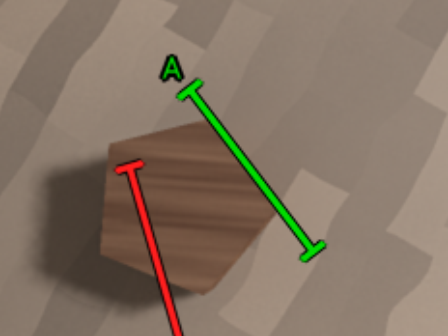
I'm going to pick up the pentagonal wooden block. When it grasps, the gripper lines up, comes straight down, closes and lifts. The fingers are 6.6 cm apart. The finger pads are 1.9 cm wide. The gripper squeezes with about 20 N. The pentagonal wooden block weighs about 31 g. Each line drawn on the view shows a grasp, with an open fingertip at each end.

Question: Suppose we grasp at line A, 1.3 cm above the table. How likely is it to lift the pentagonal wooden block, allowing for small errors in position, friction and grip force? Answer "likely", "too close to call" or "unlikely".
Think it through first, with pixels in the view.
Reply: Open fingertips: (189, 89) and (313, 251)
Way in: clear.
The fingers overlap it by 1.4 cm from their tips.
Width at the pads: 3.8 cm
Once gripped, the pads press on it about 20° from head-on.
Weight: about 31 g
Center of mass: (187, 205), 2.0 cm horizontally from the middle of where it's gripped
The pads can hold that.
Answer: likely
